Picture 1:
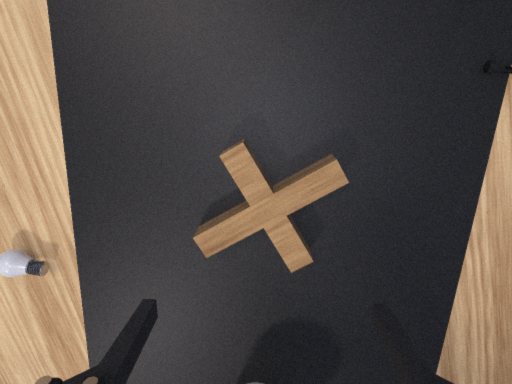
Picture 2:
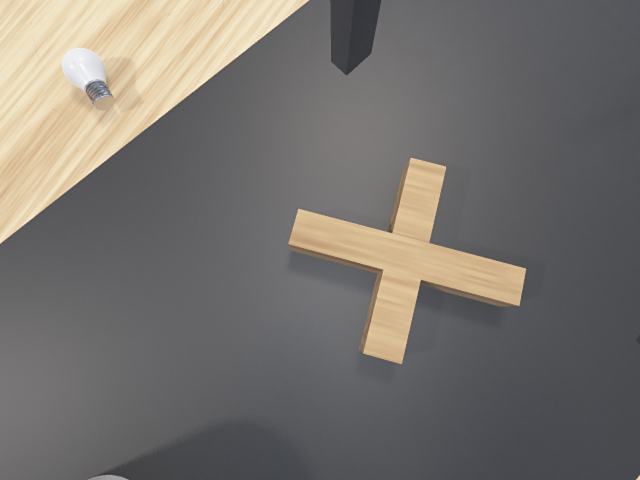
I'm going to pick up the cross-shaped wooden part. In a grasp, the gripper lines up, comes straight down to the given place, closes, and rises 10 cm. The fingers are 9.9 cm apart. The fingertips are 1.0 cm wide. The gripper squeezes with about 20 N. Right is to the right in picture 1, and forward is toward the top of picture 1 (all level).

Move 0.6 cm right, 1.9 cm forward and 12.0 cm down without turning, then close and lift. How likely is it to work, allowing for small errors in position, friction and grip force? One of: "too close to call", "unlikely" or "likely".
unlikely

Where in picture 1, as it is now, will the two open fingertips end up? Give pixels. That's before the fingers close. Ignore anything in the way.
(209, 194) and (335, 196)

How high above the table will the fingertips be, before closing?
3.4 cm
